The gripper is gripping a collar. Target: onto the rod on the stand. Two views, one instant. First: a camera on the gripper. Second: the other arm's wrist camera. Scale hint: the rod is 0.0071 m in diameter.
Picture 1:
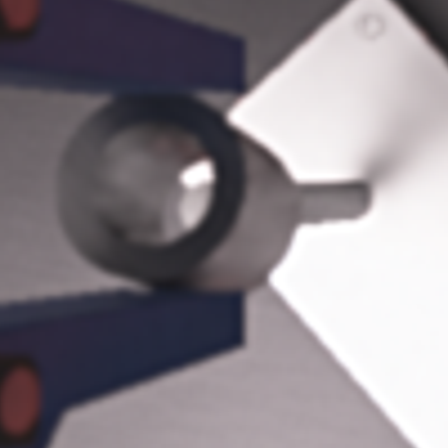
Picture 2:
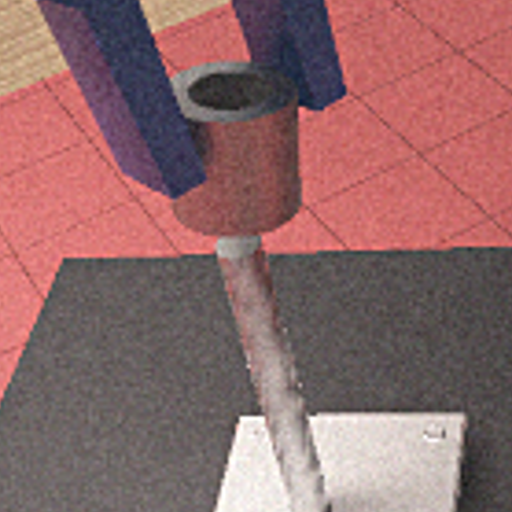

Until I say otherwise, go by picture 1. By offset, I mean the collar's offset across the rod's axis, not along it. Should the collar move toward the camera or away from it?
away
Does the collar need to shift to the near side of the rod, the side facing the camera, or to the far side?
far
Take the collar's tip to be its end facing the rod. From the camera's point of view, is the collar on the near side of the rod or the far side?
The near side.
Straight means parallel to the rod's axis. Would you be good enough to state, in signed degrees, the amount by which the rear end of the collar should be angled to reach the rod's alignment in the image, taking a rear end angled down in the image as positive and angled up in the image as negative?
+11°
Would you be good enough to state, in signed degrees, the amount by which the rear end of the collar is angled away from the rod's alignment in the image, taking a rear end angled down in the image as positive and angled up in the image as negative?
-11°
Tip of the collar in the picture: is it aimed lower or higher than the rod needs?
lower
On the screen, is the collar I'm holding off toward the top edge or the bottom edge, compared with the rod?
bottom
